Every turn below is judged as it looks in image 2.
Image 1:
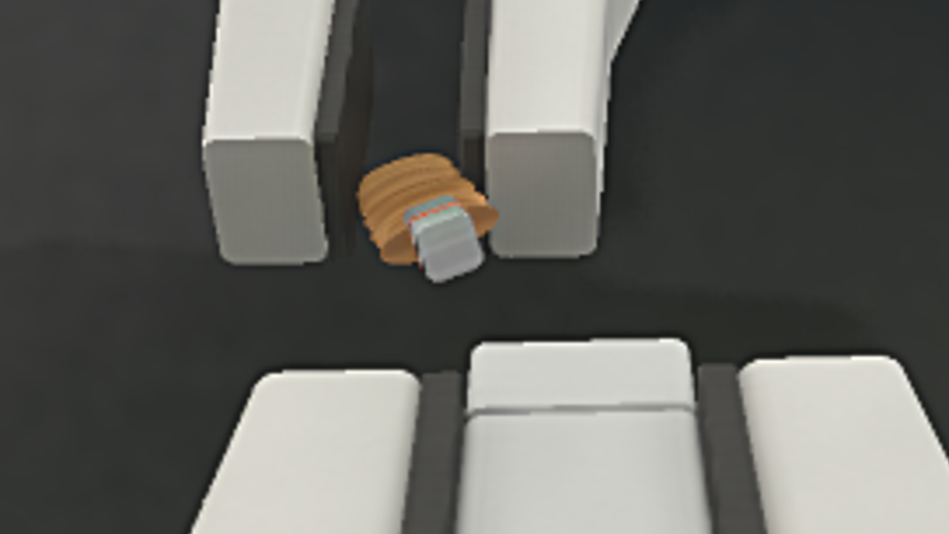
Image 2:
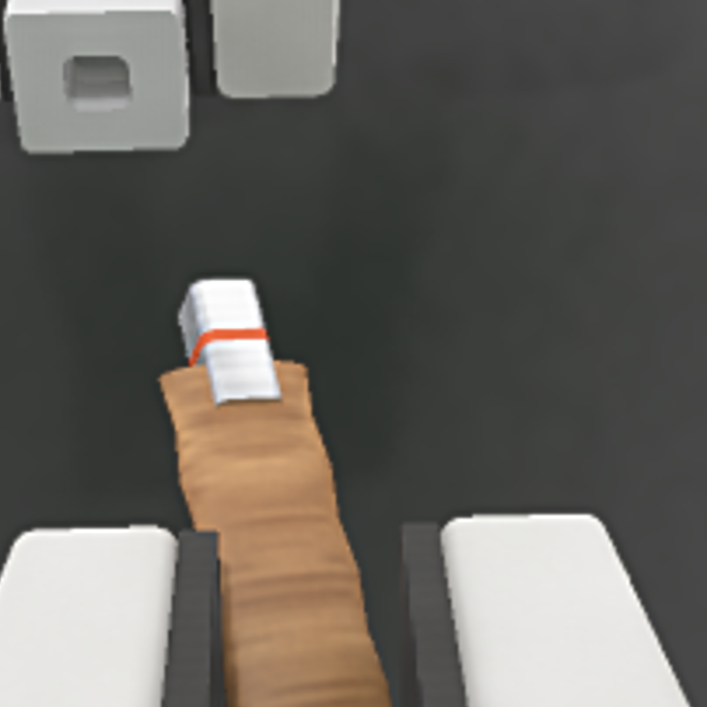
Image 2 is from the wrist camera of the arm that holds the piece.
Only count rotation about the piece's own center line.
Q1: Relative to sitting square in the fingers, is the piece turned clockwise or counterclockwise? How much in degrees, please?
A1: 17 deg clockwise
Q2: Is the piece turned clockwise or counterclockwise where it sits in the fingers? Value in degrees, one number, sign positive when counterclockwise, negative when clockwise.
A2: -17
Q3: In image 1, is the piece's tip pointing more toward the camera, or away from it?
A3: toward
